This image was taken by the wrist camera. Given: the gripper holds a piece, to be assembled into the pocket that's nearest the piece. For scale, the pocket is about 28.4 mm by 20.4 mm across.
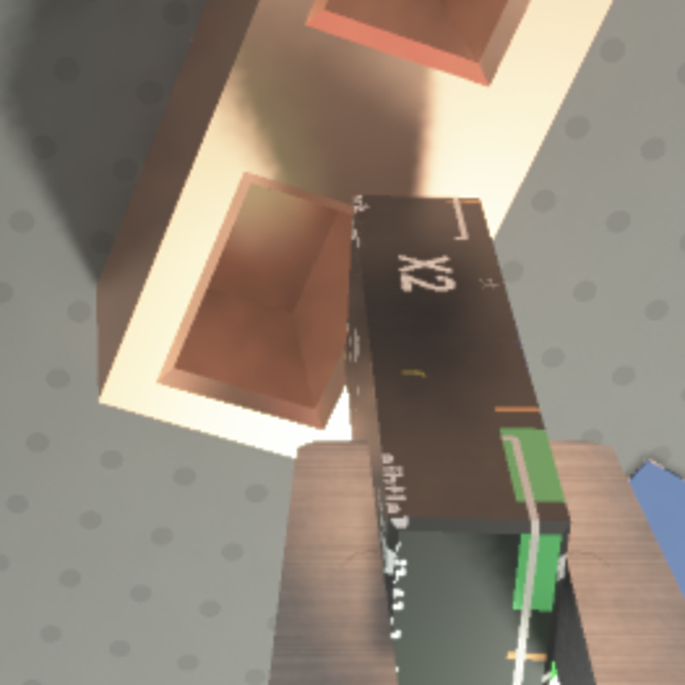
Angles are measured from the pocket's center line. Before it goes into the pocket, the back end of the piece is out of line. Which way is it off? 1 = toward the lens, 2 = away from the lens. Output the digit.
1
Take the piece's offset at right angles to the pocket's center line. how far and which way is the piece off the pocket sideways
16 mm right
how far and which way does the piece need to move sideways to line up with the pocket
16 mm left
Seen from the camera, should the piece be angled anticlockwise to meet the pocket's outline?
No
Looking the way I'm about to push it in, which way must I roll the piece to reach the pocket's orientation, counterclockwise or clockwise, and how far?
Clockwise, 20°.
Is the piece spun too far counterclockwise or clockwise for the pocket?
Counterclockwise
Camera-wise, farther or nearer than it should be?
Nearer
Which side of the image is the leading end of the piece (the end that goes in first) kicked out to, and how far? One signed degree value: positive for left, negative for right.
-5°
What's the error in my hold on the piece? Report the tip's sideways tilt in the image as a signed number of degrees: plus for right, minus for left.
5°
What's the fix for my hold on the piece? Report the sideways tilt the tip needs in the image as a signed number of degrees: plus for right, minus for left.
-5°
